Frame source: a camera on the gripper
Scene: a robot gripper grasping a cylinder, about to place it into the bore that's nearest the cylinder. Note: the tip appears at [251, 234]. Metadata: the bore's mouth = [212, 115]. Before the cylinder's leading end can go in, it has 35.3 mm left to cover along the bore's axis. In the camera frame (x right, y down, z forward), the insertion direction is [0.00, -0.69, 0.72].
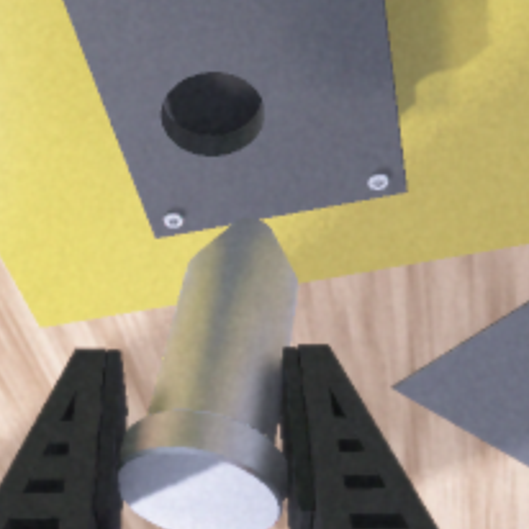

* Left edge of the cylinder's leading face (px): [229, 232]
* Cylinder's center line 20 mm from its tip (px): [231, 332]
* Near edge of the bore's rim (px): [209, 72]
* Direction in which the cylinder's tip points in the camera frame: [0.19, -0.70, 0.69]
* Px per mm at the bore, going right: 5.3
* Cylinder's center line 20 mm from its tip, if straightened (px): [258, 331]
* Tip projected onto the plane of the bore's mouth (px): [242, 103]

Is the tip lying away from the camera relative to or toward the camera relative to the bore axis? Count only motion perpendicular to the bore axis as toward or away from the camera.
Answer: Toward

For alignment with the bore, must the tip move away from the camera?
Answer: Yes

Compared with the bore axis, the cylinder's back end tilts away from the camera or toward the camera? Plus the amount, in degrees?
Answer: 1 deg away
